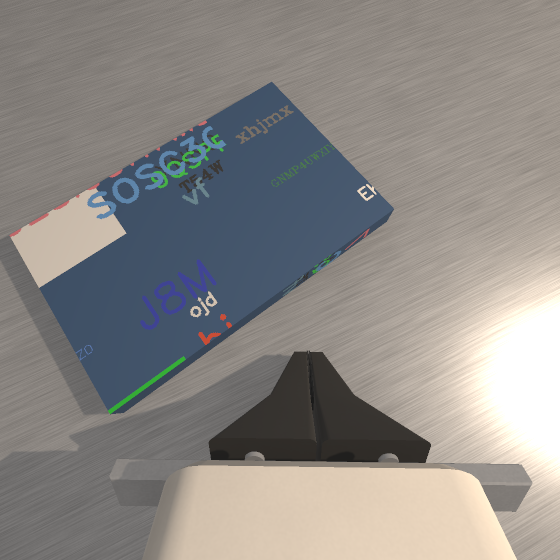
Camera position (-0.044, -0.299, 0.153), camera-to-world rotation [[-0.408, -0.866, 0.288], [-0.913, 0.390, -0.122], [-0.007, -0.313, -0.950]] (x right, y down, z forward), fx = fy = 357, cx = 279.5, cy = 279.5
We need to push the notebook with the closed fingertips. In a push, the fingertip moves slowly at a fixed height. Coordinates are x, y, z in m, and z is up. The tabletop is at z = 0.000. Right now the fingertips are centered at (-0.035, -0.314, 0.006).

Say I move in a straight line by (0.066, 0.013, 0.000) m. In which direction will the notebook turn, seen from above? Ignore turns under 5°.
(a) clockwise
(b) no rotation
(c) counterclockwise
b
